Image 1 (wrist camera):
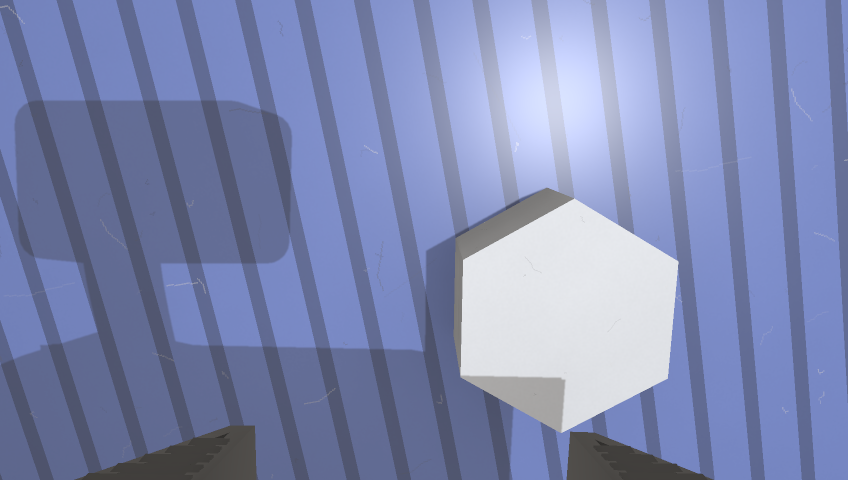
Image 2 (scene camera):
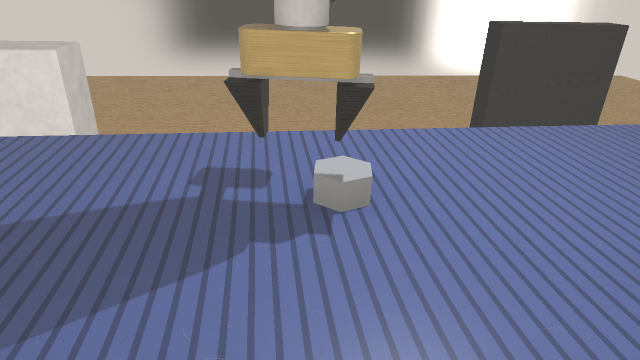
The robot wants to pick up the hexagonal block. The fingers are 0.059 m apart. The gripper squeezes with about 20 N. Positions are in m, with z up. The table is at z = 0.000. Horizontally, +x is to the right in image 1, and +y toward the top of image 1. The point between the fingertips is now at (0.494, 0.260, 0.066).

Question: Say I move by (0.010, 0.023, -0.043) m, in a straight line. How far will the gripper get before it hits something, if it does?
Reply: About 0.042 m

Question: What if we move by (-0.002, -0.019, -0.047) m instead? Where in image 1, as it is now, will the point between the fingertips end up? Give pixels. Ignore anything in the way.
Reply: (408, 435)
